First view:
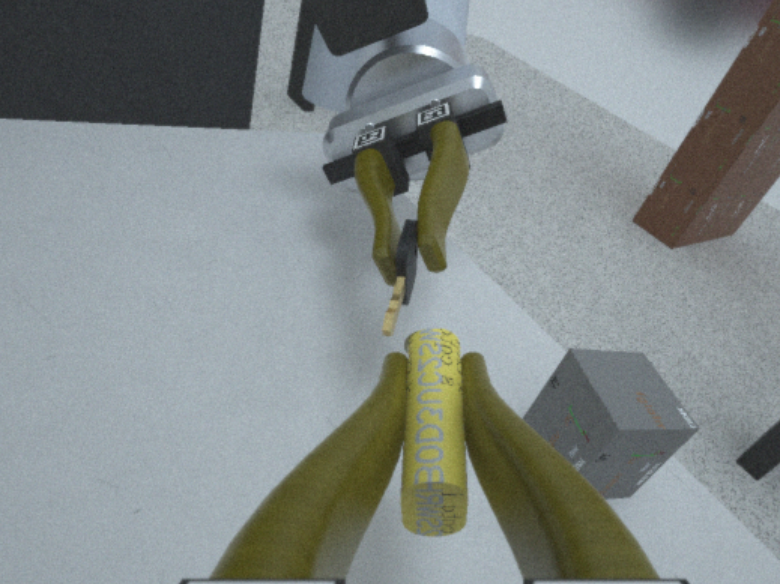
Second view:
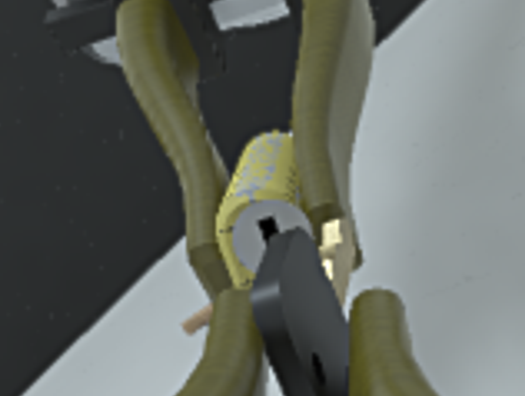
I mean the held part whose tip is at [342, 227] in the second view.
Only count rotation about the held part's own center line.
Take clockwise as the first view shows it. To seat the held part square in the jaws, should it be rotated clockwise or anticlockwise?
Anticlockwise
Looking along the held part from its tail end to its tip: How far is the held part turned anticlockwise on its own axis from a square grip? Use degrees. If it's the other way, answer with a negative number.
+22
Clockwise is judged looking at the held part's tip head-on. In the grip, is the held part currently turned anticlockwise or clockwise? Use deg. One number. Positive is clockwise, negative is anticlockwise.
+22
